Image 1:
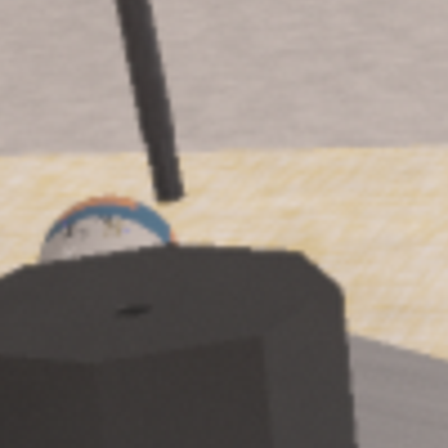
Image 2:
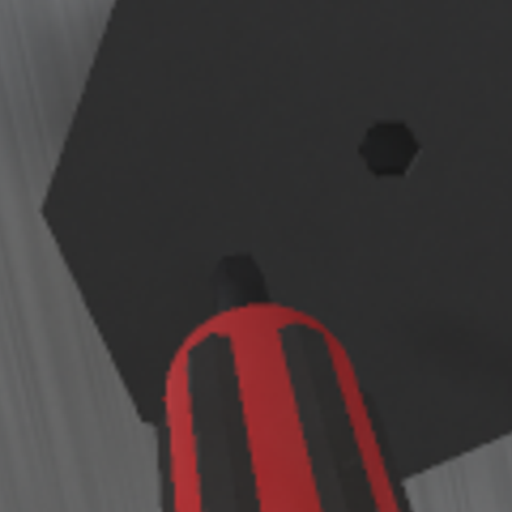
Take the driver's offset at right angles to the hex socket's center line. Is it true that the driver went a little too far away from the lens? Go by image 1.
Yes
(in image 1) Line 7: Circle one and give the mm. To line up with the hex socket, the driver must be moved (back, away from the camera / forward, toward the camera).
Forward, toward the camera, 17 mm
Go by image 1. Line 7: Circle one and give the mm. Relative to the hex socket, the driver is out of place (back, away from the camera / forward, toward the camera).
Back, away from the camera, 17 mm
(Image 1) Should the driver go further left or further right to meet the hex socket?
left
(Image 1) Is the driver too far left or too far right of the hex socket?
right
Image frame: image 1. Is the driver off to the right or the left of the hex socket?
It's off to the right.
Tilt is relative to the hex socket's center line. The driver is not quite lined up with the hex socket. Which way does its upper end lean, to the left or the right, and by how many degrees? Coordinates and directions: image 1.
To the left, 4°
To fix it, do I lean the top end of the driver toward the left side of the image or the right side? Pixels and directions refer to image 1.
Right side
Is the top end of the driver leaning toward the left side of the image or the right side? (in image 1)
Left side
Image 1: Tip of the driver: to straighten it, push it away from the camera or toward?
Away
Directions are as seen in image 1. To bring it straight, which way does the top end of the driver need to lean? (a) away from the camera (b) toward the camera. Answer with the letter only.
b
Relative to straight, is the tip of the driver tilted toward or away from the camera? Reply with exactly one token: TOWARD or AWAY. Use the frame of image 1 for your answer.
TOWARD
